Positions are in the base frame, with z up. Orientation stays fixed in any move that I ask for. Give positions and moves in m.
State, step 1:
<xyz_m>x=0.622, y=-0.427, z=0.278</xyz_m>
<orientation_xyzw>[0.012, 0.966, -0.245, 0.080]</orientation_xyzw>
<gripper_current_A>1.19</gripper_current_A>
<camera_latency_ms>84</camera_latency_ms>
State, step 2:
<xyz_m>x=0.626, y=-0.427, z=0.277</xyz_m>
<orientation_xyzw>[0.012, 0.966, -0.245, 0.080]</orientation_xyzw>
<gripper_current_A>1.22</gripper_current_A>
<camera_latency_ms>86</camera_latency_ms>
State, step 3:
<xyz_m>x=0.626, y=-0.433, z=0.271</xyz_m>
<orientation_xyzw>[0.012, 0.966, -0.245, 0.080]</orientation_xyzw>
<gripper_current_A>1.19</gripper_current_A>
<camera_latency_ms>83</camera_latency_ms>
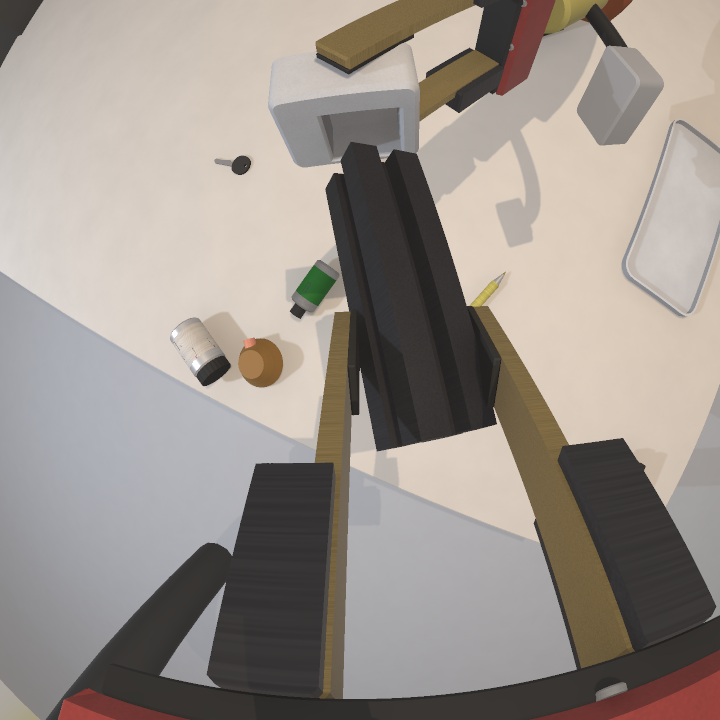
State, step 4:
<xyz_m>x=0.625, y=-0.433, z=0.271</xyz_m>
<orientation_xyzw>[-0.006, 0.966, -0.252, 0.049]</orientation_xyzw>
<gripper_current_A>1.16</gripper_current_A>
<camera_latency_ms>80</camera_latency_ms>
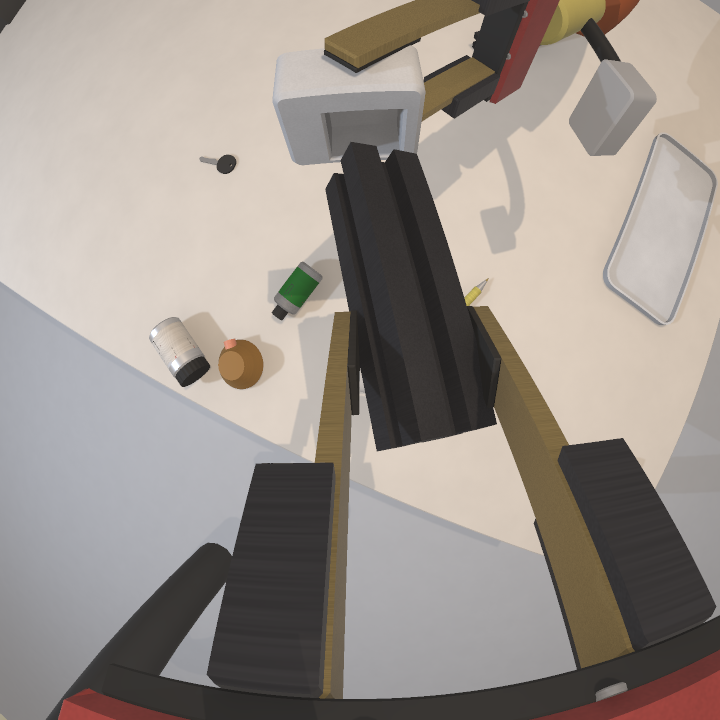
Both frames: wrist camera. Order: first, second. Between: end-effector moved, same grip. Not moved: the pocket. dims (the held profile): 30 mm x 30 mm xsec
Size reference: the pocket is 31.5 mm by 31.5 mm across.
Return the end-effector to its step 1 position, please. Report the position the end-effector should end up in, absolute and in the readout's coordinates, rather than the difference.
x=0.622, y=-0.427, z=0.278
